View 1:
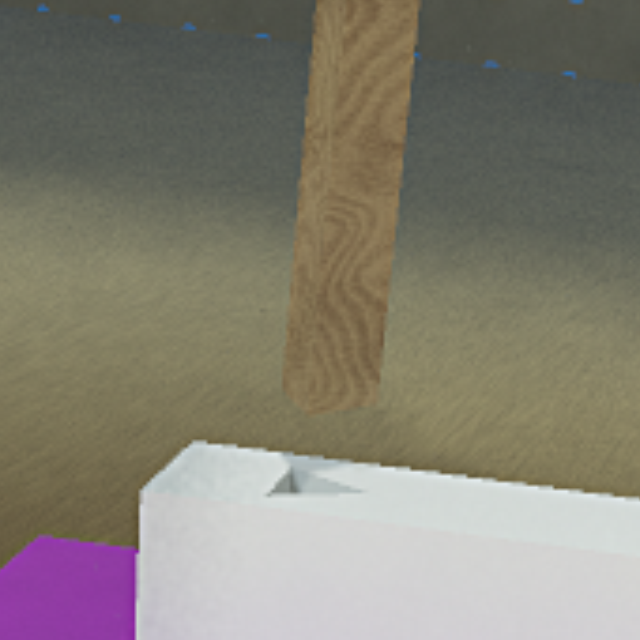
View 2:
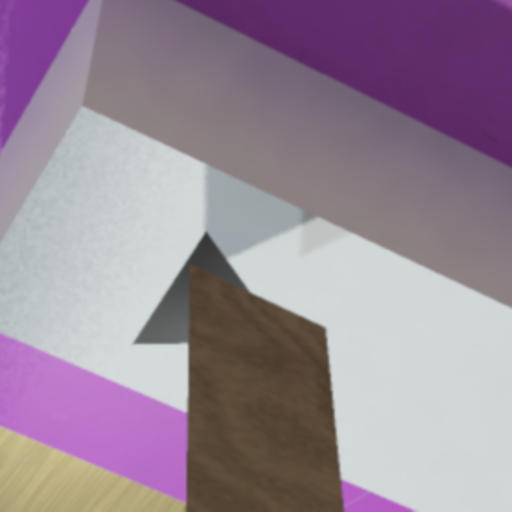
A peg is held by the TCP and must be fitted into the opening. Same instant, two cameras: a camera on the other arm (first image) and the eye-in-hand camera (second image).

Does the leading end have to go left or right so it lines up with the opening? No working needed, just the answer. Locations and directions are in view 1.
Left
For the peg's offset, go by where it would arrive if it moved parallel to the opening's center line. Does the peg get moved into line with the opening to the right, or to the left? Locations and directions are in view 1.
left
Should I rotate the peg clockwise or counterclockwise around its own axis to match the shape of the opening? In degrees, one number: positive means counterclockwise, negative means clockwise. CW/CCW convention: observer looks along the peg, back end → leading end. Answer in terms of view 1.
-28
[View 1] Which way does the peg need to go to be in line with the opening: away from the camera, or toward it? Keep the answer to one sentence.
It needs to go toward the camera.
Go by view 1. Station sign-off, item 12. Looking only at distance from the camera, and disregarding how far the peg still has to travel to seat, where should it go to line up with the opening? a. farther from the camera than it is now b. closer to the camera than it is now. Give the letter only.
b
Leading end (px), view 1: [322, 402]
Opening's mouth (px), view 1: [309, 485]
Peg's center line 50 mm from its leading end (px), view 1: [354, 73]
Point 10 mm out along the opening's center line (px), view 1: [313, 422]
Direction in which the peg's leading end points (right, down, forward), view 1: [-0.13, 0.93, 0.34]
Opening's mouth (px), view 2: [208, 306]
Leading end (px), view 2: [235, 328]
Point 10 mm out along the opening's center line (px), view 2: [205, 366]
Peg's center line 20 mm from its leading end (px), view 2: [238, 469]
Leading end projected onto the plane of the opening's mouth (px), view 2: [236, 261]
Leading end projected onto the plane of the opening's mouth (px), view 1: [317, 473]
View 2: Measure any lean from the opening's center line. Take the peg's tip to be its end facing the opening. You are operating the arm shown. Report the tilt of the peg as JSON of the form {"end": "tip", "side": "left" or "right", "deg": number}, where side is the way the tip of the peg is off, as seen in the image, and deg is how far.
{"end": "tip", "side": "left", "deg": 2}
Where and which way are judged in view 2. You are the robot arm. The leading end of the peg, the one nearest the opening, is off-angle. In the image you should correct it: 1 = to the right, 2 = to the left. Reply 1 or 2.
1
